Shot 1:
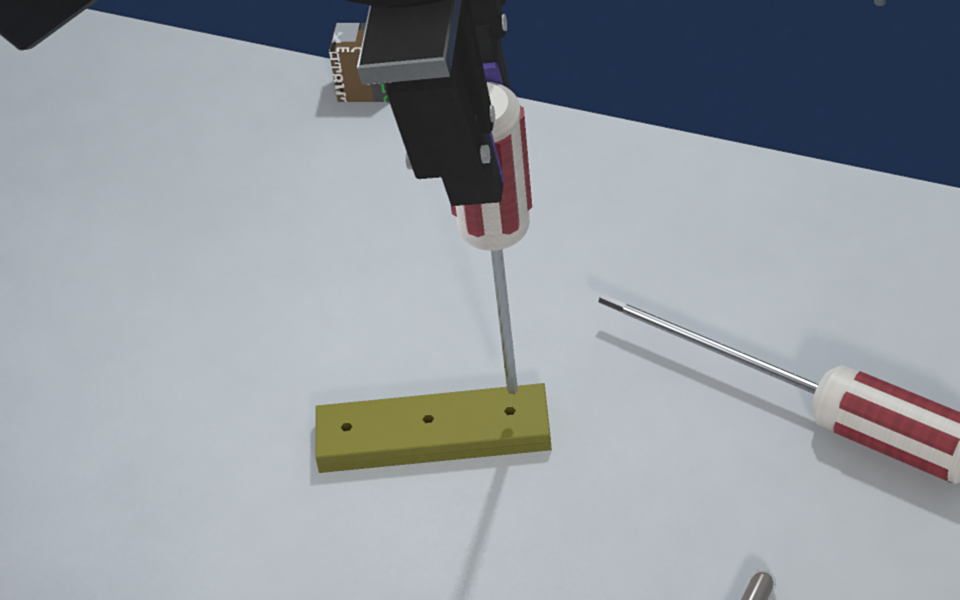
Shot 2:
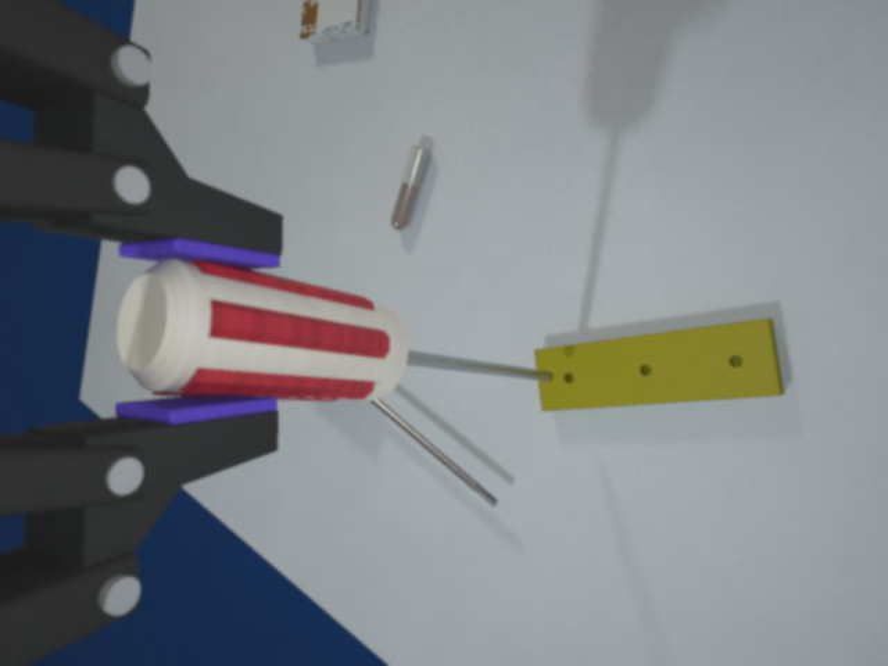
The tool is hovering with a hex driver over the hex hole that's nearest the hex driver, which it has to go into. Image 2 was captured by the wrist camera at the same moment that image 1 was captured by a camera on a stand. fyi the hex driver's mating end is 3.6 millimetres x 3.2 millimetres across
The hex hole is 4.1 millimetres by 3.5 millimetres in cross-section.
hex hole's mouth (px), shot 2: [568, 378]
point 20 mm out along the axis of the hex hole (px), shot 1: [505, 370]
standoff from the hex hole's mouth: 12 mm
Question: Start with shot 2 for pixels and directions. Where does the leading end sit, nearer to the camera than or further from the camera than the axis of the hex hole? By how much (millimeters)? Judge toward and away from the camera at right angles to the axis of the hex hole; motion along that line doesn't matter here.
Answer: further, 1 mm
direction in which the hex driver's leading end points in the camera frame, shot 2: [0.59, 0.12, 0.80]
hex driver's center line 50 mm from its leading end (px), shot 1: [502, 299]
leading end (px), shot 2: [549, 376]
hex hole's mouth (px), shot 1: [510, 411]
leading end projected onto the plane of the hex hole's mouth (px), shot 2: [564, 374]
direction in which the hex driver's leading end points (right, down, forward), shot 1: [0.08, 0.59, 0.80]
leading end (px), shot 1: [512, 390]
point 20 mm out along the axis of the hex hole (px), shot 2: [543, 382]
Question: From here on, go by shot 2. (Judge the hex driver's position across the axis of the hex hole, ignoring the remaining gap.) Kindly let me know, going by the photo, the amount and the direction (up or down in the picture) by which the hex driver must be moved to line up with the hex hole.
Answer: Down, 2 mm
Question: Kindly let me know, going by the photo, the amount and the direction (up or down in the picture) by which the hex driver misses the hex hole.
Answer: Up, 2 mm
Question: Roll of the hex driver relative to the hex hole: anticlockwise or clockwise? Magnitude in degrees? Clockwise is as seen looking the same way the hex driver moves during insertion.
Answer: Can't tell exactly from this view: probably between 26 deg clockwise and 2 deg anticlockwise. I'd look again from closer, or from another side.
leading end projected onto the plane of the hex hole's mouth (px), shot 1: [514, 413]
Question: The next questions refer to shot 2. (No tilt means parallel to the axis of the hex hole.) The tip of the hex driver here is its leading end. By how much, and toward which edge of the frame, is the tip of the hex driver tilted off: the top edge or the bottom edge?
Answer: 7° toward the bottom edge
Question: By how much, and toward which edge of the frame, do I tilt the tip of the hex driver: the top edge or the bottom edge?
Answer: 7° toward the top edge
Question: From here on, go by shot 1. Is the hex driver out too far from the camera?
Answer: No
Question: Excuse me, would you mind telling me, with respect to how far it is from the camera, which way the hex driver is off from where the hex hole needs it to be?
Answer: Too near the camera
